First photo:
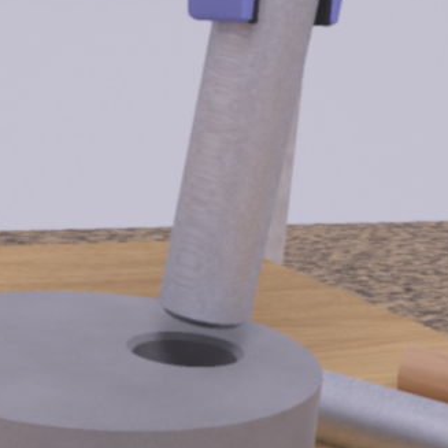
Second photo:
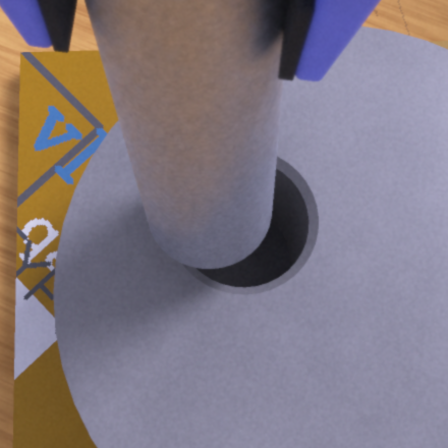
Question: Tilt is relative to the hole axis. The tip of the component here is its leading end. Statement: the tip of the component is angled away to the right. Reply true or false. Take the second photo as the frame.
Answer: true

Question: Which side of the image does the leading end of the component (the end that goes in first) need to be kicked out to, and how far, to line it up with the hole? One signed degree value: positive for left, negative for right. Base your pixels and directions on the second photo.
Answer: 3°

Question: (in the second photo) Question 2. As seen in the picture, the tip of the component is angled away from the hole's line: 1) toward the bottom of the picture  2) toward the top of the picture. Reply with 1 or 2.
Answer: 1

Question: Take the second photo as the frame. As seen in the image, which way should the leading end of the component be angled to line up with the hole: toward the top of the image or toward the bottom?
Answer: top

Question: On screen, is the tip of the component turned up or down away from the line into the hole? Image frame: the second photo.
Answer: down

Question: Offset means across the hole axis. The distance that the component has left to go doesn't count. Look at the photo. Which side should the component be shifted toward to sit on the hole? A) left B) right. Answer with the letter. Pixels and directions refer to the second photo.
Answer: B
